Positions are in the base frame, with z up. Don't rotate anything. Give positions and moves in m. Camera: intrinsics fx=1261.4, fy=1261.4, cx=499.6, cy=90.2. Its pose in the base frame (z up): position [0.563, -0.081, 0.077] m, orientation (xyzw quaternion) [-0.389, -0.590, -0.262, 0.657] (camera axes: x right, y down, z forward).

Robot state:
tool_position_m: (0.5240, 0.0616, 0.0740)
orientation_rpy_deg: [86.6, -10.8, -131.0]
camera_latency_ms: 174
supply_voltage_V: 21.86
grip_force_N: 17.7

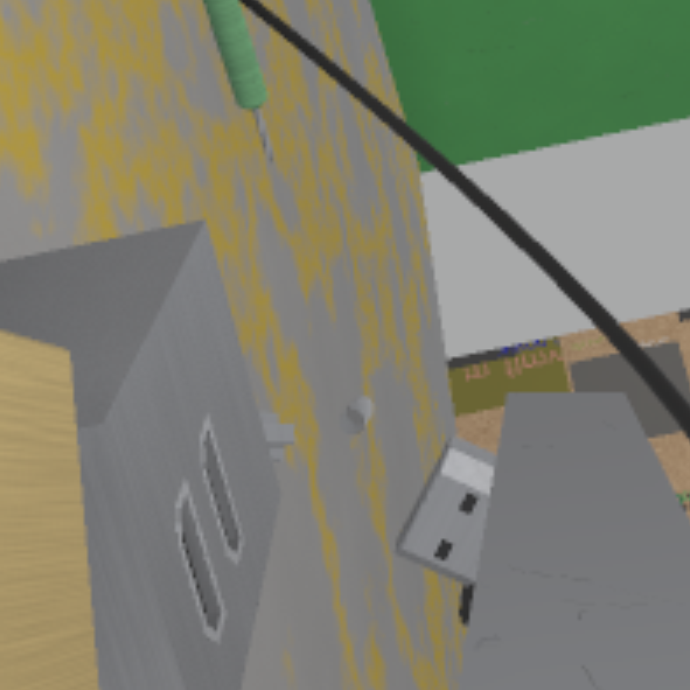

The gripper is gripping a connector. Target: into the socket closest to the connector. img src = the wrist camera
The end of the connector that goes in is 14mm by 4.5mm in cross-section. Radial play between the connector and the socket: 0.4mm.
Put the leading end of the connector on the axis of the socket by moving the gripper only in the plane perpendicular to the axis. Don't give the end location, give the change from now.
(0.0024, 0.0002, 0.0000)
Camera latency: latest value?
174 ms
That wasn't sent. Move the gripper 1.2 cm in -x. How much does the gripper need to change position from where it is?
(-0.0120, 0.0000, 0.0000)
